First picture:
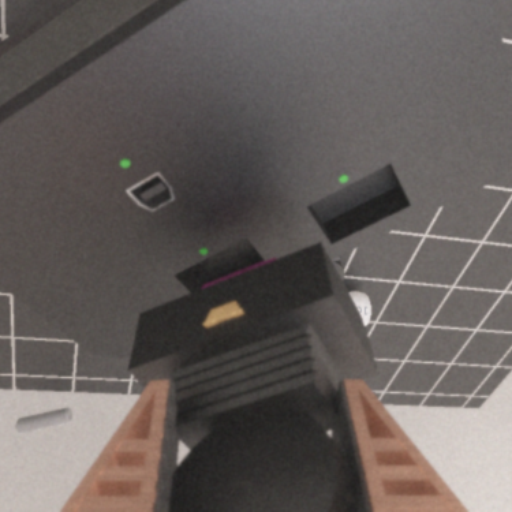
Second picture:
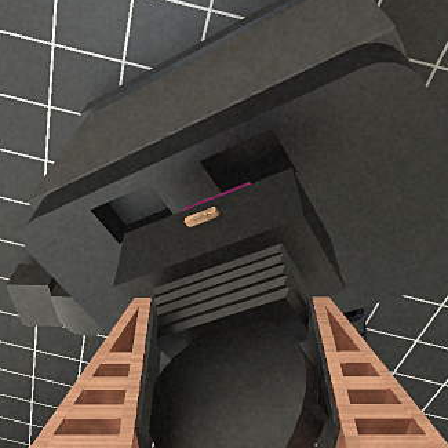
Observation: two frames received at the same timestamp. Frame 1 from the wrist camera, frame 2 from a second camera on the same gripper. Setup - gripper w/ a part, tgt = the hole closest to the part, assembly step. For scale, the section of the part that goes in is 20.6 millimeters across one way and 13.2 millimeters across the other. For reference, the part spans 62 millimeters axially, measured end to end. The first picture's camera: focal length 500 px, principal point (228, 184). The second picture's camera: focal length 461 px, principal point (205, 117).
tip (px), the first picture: (250, 287)
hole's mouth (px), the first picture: (224, 273)
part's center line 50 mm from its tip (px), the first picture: (259, 495)
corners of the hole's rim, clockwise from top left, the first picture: (173, 275), (246, 237), (274, 272), (204, 306)
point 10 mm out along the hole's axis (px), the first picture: (228, 301)
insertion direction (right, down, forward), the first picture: [-0.09, -0.57, 0.82]
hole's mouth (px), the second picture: (248, 166)
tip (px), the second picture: (226, 210)
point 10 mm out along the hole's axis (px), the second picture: (247, 187)
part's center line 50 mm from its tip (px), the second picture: (234, 401)
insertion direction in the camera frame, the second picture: [0.11, -0.47, 0.87]
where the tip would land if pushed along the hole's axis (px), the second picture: (228, 184)
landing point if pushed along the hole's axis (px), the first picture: (244, 254)

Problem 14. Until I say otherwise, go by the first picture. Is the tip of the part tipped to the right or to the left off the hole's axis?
right

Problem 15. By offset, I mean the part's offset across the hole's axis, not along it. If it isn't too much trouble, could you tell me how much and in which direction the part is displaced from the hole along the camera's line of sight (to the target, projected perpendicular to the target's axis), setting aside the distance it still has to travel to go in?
6 mm toward the camera

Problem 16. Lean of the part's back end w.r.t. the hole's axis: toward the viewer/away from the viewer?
toward

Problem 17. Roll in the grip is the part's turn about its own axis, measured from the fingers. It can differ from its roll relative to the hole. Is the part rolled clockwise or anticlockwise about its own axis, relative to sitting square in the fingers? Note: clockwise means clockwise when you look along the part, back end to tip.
anticlockwise

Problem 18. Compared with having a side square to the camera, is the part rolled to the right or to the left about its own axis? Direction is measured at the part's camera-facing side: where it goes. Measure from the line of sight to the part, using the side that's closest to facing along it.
left
